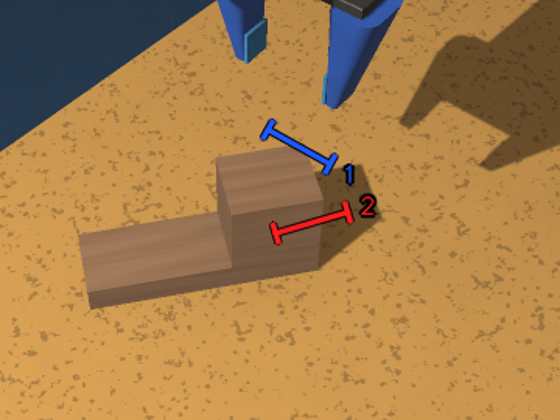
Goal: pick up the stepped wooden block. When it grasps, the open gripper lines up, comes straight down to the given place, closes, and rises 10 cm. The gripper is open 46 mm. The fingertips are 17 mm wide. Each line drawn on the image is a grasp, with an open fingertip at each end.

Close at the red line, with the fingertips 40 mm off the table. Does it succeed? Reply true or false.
false
